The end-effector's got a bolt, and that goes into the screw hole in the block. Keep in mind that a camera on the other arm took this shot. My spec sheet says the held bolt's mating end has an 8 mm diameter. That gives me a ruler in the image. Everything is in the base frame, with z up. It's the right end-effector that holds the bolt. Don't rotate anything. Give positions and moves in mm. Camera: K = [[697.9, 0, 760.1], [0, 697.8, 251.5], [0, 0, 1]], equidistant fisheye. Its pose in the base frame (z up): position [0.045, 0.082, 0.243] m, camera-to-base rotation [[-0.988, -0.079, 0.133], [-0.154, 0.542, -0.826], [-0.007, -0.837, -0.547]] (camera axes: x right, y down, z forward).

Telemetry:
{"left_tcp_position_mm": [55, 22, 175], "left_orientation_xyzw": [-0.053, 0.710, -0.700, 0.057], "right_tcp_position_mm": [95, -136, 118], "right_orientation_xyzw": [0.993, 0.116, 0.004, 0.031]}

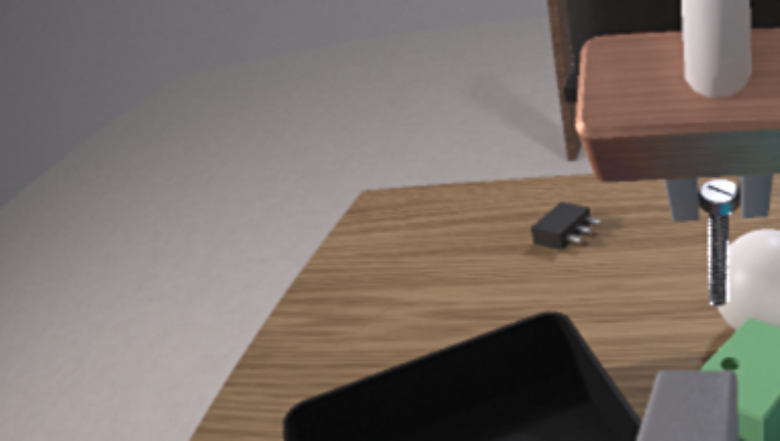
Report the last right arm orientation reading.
[0.993, 0.116, 0.004, 0.031]

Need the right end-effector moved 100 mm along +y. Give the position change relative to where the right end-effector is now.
[0, 100, 0]
